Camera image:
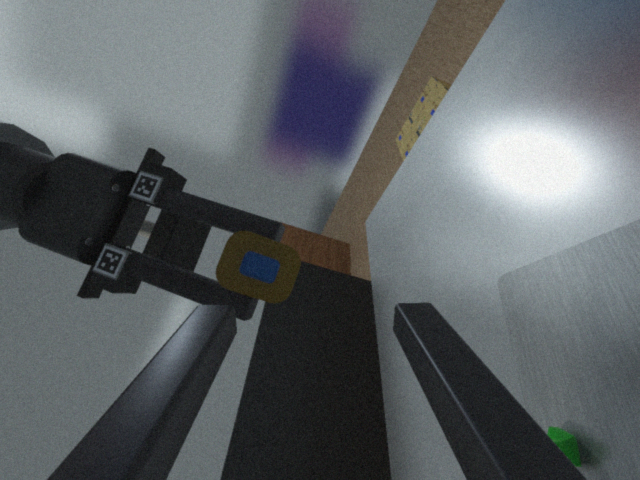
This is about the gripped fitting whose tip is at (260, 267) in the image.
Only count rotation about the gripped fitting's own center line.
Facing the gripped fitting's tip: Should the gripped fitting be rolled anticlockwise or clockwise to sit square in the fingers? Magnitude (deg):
0 deg
